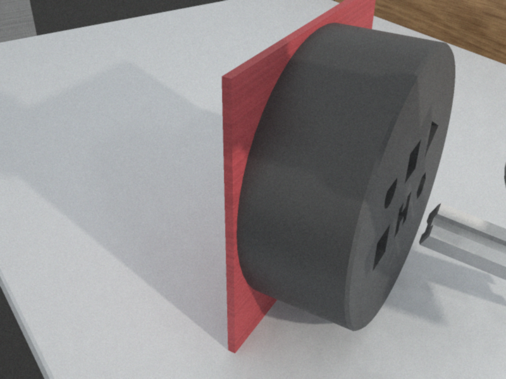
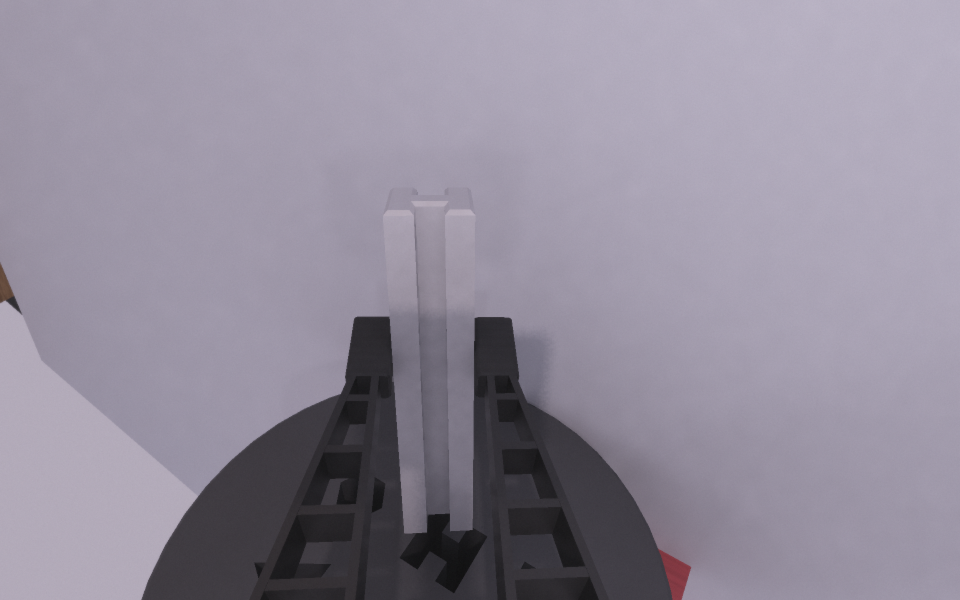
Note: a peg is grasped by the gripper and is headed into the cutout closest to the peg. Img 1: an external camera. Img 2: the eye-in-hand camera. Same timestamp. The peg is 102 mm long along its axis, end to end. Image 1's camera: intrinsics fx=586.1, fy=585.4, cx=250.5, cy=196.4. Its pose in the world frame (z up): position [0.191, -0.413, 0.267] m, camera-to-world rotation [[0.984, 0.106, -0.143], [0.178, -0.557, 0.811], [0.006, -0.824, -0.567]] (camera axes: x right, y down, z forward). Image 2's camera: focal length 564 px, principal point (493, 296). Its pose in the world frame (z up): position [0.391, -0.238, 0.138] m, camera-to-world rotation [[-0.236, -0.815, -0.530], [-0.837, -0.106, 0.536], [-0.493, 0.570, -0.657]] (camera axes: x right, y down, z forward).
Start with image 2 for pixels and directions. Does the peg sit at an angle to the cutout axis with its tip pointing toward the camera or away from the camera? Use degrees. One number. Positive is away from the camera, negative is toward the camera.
-17
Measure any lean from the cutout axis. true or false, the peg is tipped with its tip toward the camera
true
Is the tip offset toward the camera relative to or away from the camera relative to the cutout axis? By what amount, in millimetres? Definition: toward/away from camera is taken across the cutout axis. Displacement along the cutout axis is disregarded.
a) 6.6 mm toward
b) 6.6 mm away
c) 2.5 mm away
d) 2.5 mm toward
b
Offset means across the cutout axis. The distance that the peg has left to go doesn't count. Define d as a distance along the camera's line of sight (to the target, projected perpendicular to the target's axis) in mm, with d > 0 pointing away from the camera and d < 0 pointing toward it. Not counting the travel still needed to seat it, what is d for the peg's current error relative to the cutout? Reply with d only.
6.6
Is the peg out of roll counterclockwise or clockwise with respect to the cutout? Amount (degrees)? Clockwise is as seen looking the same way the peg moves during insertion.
counterclockwise, 34°
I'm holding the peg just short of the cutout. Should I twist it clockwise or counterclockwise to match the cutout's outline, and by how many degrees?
Clockwise, 34 degrees.
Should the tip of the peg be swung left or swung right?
It should be swung left.
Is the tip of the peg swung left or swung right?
It's swung right.
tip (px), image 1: (428, 223)
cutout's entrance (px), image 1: (402, 214)
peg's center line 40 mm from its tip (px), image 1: (496, 251)
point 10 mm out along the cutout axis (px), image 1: (420, 219)
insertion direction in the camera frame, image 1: [-0.86, -0.29, 0.42]
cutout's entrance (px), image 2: (444, 546)
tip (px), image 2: (438, 507)
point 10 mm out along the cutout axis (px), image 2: (444, 533)
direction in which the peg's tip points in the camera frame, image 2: [-0.02, 0.90, 0.44]
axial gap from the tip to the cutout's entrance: 14.0 mm
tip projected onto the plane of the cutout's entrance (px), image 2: (438, 527)
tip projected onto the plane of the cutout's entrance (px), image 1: (404, 216)
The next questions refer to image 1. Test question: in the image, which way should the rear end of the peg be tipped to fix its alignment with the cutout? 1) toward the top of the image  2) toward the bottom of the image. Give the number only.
1
